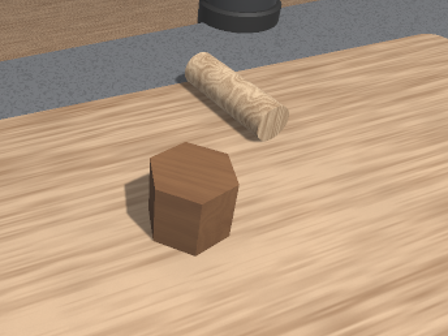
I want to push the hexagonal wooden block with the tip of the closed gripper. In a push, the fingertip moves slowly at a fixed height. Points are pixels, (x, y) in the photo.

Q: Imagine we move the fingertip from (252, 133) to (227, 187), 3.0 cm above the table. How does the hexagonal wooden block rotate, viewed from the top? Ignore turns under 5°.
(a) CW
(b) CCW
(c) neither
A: a

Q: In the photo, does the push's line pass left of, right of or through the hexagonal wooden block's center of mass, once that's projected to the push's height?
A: Right of it

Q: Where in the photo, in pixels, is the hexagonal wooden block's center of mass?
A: (190, 197)
